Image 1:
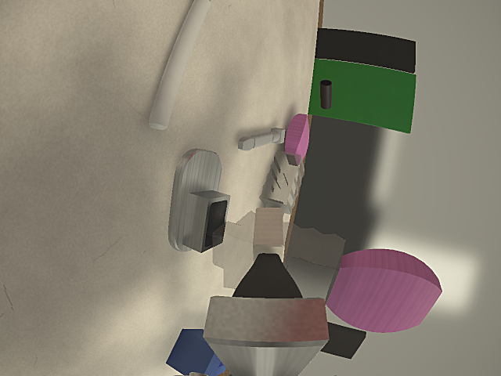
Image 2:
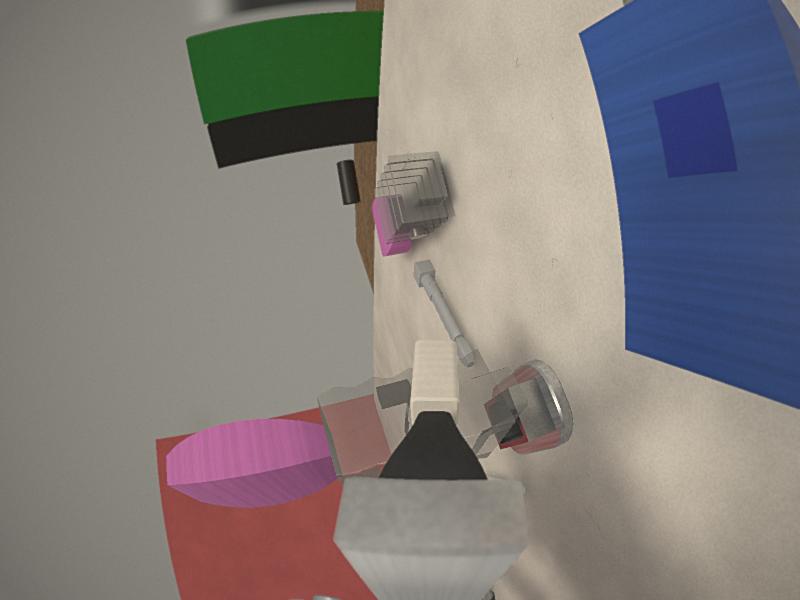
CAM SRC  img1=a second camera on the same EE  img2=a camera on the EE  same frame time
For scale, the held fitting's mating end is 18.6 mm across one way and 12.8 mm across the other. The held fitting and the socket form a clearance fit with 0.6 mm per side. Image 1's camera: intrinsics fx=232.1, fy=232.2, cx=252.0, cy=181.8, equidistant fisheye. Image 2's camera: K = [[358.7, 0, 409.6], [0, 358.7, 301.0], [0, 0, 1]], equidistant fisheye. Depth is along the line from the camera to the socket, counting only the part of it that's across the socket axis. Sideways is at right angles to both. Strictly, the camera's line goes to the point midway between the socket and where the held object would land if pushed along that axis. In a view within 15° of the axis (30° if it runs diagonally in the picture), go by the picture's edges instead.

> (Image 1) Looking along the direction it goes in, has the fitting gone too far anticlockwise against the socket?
Yes

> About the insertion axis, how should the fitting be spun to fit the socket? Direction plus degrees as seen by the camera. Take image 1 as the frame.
CW 14°

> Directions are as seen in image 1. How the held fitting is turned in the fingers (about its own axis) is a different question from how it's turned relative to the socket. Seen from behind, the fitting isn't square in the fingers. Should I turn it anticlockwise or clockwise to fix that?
anticlockwise

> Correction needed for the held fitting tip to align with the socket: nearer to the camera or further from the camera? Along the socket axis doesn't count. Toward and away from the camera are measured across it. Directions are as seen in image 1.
nearer

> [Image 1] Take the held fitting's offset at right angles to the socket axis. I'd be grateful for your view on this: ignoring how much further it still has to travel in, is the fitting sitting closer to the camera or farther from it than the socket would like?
farther

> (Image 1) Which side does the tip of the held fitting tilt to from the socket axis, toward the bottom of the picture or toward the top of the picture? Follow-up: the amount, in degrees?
0 degrees
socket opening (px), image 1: [216, 223]
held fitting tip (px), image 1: [219, 242]
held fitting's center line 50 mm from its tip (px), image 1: [326, 278]
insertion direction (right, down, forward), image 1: [-0.90, -0.22, 0.39]
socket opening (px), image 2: [504, 421]
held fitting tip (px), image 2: [510, 398]
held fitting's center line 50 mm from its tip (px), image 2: [344, 449]
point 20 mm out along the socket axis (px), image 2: [447, 442]
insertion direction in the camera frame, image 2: [0.94, -0.21, 0.25]
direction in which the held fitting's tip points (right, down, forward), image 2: [0.94, -0.21, 0.25]
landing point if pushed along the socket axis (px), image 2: [510, 398]
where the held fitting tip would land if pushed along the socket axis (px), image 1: [219, 242]
